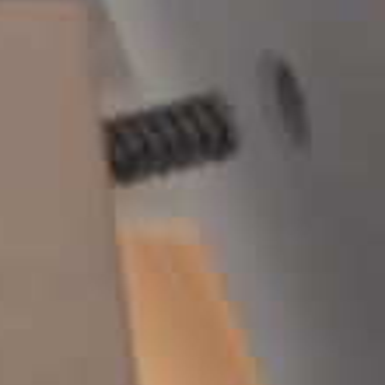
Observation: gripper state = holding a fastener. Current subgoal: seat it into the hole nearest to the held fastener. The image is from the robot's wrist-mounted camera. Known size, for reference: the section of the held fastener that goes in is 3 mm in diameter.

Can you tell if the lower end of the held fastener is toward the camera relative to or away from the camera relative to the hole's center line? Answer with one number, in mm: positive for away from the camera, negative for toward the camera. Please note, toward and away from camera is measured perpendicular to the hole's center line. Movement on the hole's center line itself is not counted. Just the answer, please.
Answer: -0.6
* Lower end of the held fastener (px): [225, 124]
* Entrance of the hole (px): [282, 107]
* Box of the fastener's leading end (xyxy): [210, 89, 241, 159]
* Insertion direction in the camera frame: [0.96, -0.22, 0.18]
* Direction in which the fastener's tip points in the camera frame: [0.96, -0.22, 0.18]
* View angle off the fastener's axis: 70°
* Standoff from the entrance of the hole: 2.7 mm
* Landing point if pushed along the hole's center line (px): [288, 108]
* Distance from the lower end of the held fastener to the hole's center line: 0.6 mm
